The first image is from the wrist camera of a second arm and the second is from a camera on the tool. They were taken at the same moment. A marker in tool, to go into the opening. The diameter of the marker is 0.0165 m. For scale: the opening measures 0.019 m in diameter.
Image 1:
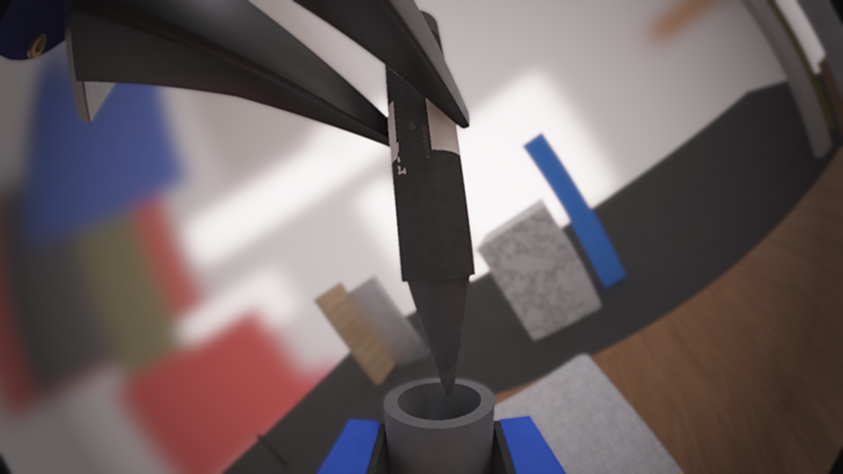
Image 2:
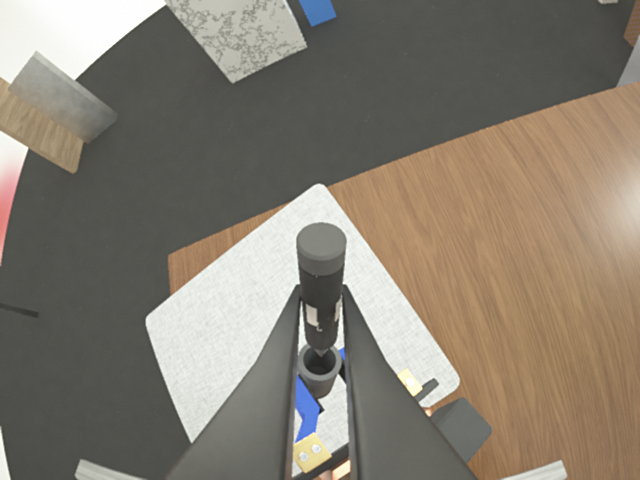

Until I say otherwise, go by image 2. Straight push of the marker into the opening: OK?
No. Tilt the marker's rear end 4° to the right, pivoting on its leading end. Move the marker 3 mm toward the viewer. Then push it straight in.
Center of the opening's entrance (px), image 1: [439, 399]
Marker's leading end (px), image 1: [449, 394]
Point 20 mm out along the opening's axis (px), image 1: [437, 315]
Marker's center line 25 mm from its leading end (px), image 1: [439, 290]
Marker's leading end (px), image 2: [321, 355]
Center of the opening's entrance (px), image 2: [319, 359]
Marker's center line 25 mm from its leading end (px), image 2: [321, 337]
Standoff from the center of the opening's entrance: 0 mm
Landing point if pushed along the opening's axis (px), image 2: [321, 355]
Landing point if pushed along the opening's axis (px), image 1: [449, 395]
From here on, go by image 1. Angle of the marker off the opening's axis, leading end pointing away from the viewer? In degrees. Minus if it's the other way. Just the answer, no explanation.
-2
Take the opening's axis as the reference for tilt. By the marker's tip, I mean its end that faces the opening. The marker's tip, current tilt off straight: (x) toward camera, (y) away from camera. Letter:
x
